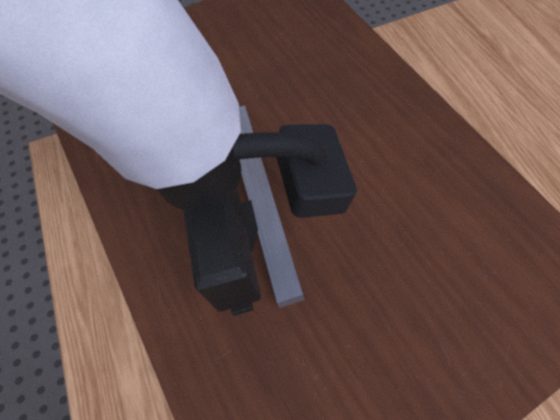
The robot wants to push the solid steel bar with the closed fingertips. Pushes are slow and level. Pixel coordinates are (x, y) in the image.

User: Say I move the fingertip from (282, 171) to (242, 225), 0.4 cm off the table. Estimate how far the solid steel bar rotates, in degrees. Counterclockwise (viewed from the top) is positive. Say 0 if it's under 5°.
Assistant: 0
